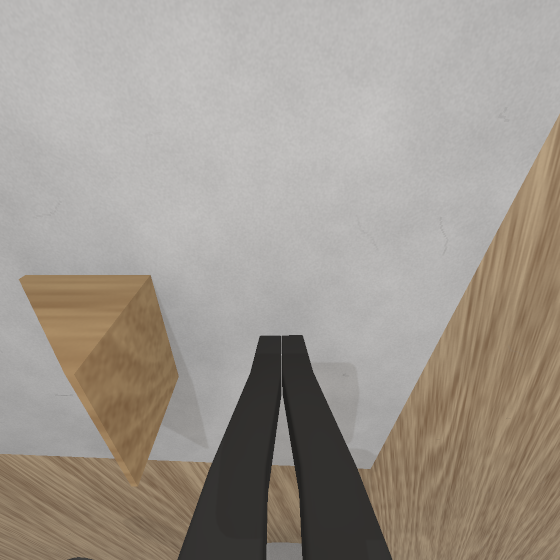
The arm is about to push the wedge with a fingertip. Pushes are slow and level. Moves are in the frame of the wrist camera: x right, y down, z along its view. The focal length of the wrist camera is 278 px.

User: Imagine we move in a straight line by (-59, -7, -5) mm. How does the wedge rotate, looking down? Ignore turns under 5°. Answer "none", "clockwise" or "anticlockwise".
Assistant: anticlockwise

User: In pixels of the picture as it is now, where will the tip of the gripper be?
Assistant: (114, 329)

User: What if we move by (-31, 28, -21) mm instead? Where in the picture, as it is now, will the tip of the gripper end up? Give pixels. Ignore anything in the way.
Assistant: (176, 458)

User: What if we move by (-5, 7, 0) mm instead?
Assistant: (267, 366)

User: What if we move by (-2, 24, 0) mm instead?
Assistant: (277, 410)

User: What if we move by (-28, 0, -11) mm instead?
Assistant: (197, 354)
